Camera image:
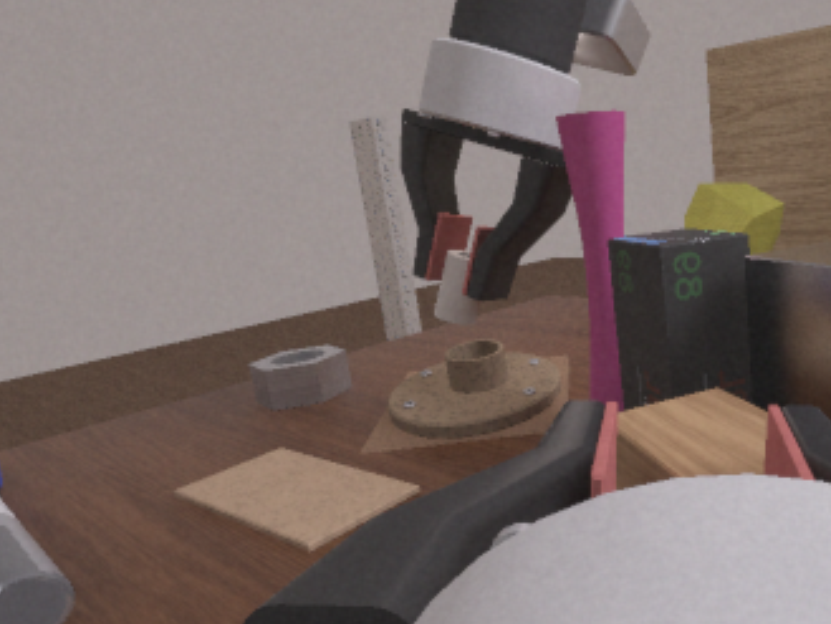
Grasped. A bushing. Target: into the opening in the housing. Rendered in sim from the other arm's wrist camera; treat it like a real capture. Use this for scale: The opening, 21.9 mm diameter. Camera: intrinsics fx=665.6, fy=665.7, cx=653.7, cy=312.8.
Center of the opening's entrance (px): (474, 350)
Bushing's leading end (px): (455, 317)
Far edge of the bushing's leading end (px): (454, 312)
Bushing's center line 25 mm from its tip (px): (467, 263)
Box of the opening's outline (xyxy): [448, 341, 499, 359]
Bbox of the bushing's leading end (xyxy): [434, 311, 476, 324]
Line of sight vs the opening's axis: 70°
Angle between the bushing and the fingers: 0°
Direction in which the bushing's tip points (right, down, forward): [-0.26, 0.95, 0.19]
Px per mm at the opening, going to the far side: 0.8
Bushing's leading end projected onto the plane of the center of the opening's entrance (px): (460, 347)
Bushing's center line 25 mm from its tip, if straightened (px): (445, 263)

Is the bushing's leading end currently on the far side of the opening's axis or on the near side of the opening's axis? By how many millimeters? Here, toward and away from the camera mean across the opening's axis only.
Hard to tell from this view: probably between 0 mm and 14 mm to the far side. A closer look or another angle would help.

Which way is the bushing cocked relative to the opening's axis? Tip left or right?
Left

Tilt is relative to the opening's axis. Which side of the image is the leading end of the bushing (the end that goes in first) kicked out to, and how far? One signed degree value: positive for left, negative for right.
21°
